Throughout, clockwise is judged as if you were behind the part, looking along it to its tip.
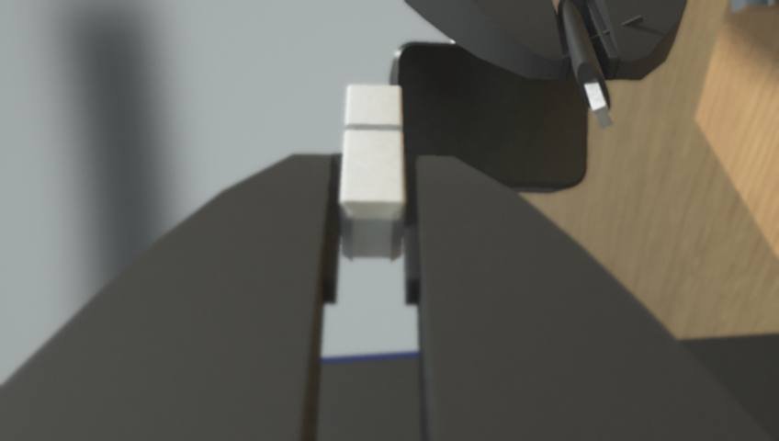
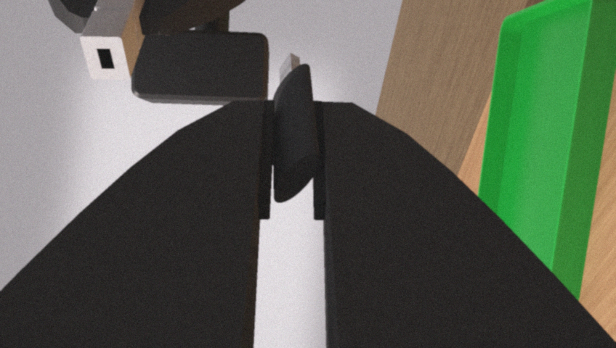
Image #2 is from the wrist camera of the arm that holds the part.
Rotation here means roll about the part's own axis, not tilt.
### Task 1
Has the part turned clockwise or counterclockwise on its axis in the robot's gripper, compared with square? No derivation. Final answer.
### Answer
clockwise
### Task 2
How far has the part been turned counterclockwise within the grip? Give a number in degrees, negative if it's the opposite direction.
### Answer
-31
